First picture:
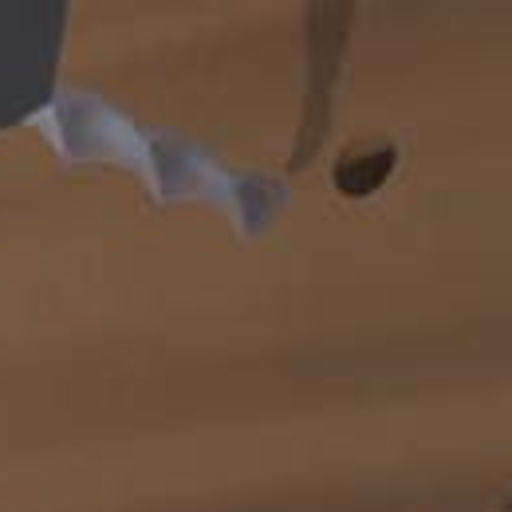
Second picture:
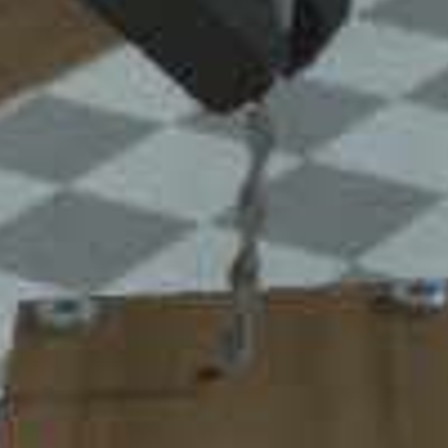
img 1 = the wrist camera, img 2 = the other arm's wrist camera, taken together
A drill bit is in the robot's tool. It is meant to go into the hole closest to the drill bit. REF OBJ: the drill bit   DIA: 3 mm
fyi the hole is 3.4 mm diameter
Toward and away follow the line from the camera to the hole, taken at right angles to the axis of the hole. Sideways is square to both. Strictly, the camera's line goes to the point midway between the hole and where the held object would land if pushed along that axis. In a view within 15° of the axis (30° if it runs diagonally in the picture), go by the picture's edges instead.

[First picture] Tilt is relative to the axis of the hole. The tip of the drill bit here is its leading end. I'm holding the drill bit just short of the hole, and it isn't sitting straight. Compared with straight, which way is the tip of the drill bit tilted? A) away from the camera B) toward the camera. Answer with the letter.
A

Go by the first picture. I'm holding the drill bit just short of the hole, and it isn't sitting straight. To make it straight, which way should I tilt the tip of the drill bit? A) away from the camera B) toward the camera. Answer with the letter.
B

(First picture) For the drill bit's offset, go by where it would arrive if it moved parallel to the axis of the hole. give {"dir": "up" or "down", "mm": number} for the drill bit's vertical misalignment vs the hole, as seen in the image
{"dir": "down", "mm": 5}

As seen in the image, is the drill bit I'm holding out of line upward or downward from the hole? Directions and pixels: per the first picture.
downward

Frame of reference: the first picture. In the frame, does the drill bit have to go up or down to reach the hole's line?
It has to go up in the frame.

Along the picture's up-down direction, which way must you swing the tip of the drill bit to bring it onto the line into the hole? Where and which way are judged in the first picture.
Downward

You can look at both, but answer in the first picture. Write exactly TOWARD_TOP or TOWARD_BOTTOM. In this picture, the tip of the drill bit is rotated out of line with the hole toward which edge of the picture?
TOWARD_TOP
